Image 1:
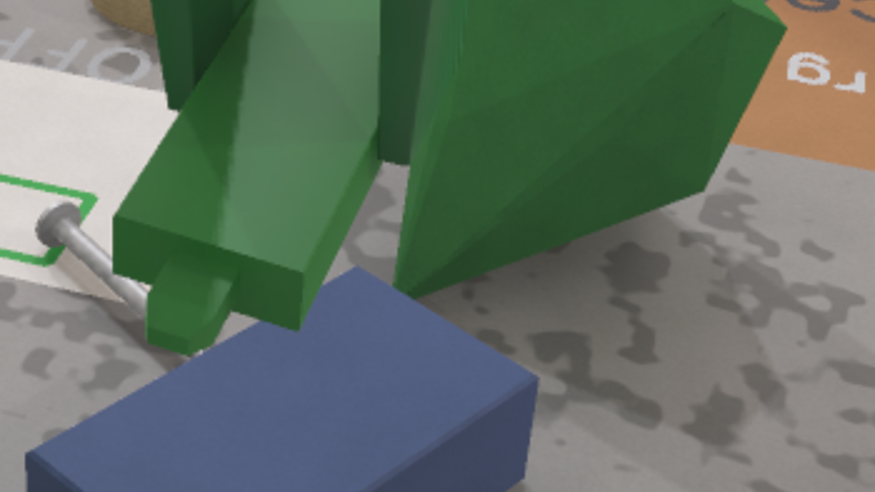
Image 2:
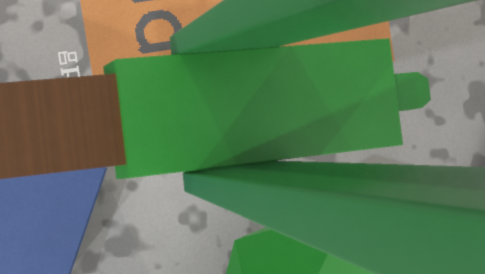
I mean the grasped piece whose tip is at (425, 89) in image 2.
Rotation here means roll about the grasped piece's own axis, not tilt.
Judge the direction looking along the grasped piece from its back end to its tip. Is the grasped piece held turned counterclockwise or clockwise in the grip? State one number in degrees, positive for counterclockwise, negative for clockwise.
4

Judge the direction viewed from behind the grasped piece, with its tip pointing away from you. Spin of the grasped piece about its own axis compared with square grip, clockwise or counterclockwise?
counterclockwise

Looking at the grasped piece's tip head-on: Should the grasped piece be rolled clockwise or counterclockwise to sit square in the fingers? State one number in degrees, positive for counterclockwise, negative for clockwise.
4
